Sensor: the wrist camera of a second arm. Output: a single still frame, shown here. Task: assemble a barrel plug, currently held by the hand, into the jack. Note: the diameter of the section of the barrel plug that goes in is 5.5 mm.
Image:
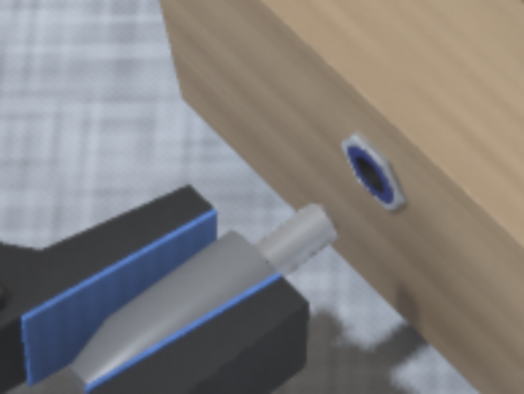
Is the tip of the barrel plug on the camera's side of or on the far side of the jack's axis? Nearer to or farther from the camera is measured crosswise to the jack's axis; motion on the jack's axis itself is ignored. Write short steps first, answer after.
Tip at [328, 217], jack at [370, 174]
Gap along the axis ≈ 11.6 mm
Pushed straight in, it lands at [400, 164]
Its miss has a component of 29.7 px towards the camera
Scale that way ≈ 2.55 px/mm
Offset = 29.7 / 2.55 = 11.6 mm
So: camera's side
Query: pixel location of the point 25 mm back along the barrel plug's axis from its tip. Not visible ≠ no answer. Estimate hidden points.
[164, 338]
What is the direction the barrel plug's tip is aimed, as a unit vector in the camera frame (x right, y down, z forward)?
[0.74, -0.57, 0.37]
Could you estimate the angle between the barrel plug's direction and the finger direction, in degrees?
11 degrees
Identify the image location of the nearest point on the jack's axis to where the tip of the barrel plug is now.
[300, 225]
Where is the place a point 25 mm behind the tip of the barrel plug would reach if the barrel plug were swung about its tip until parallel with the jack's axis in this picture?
[164, 338]
